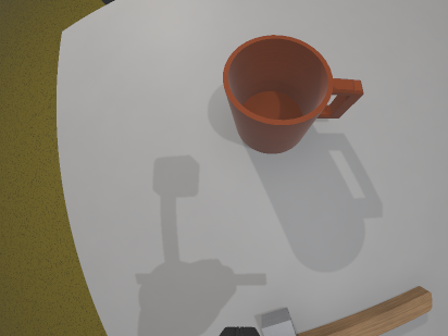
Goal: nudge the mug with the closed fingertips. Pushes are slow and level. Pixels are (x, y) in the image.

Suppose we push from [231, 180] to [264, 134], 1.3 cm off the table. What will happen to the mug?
It slides along with almost no turn.
